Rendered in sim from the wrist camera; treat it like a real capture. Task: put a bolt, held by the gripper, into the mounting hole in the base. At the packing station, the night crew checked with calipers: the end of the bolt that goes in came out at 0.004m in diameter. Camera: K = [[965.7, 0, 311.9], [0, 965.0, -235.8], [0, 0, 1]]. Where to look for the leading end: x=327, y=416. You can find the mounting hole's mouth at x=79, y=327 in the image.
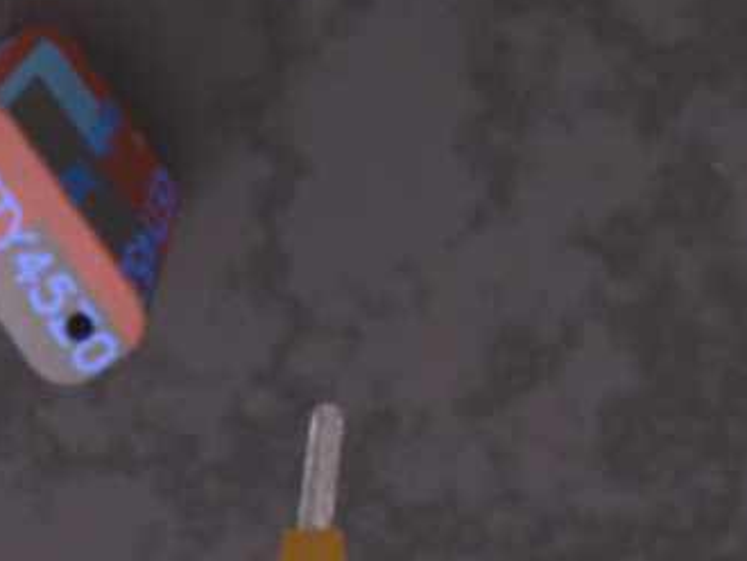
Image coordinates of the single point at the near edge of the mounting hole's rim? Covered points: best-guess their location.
x=82, y=312
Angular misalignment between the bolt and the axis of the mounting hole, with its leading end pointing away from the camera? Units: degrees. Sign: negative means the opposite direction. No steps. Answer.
-1
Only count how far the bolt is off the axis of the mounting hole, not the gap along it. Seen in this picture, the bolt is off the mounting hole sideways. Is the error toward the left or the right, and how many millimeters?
Toward the right, 36.8 mm
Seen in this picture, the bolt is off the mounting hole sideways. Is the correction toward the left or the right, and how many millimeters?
Toward the left, 36.8 mm
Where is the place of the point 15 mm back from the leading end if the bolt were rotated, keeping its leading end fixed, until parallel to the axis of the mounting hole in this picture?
x=329, y=502
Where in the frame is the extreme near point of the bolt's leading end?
x=330, y=403
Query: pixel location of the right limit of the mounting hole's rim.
x=94, y=329
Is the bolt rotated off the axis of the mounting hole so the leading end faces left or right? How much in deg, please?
Right, 5°
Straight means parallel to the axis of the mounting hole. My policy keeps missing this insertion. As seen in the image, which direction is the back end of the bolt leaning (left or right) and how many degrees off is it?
Left, 5 degrees
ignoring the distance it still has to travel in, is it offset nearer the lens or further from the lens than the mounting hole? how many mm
further from the lens, 3.2 mm
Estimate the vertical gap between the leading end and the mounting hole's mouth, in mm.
4.8 mm
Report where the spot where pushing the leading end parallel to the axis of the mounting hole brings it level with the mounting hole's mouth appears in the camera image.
x=327, y=393
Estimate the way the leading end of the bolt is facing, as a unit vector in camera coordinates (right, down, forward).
[0.10, -0.03, 0.99]
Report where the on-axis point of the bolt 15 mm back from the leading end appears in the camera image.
x=317, y=501
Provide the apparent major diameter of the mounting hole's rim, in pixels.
30 px
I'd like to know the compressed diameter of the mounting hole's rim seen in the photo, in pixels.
30 px
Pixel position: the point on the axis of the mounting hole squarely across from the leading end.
x=71, y=348
